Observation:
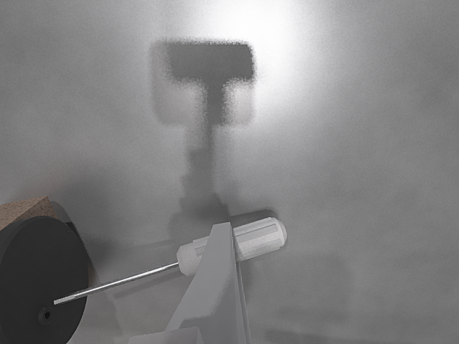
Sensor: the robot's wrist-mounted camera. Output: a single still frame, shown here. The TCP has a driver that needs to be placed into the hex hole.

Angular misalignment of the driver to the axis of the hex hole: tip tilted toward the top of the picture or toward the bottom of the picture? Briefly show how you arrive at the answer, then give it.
Tip at [54, 302]
50 mm back along its center line: [154, 270]
If it were straight, that would be at [151, 285]
The difference has a component of 15.4 px toward the top of the picture
At about 2.07 px/mm, that's 15.4 / 2.07 = 7.4 mm
Its tail end leans asin(7.4 / 50) = 9° that way, so its tip points toward the bottom of the picture
Final answer: Down

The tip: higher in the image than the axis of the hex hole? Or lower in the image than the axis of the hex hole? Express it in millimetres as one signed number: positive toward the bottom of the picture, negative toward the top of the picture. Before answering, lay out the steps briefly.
Tip at [54, 302], hex hole at [47, 315]
Gap along the axis ≈ 2.5 mm
Pushed straight in, it lands at [50, 302]
Its miss has a component of 12.1 px toward the top of the picture
Scale that way ≈ 2.2 px/mm
Offset = 12.1 / 2.2 = 5.5 mm
Final answer: -5.5

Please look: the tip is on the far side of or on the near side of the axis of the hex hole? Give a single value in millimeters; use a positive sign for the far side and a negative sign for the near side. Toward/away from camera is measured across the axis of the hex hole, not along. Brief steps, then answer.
Tip at [54, 302], hex hole at [47, 315]
Gap along the axis ≈ 2.5 mm
Pushed straight in, it lands at [50, 302]
Its miss has a component of 1.9 px to the far side
Scale that way ≈ 1.42 px/mm
Offset = 1.9 / 1.42 = 1.3 mm
Final answer: +1.3

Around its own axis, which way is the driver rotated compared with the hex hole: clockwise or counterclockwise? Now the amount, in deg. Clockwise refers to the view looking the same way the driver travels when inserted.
Unclear from this view: somewhere between 34° clockwise and 12° counterclockwise. I'd look again from closer, or from another side.

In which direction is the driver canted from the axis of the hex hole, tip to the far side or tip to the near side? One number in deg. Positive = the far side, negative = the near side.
-11

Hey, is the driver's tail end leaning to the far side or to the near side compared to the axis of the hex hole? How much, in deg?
Far side, 11°
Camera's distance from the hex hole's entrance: 18.5 cm
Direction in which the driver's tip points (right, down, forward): [-0.95, 0.26, -0.16]
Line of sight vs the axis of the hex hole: 54°
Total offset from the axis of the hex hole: 5.7 mm
